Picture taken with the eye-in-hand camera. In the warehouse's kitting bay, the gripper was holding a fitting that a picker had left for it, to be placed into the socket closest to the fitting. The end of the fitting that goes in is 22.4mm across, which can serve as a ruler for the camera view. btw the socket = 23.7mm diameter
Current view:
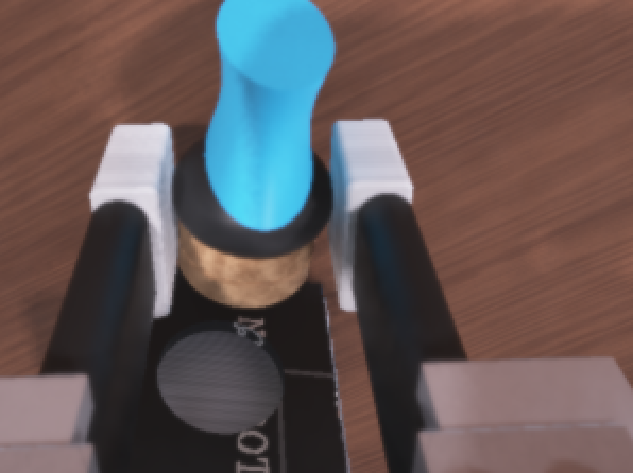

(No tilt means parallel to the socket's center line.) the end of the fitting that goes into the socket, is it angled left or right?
right
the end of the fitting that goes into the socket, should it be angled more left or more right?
left
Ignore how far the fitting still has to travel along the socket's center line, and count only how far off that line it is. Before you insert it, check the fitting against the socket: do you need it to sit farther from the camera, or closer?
Closer
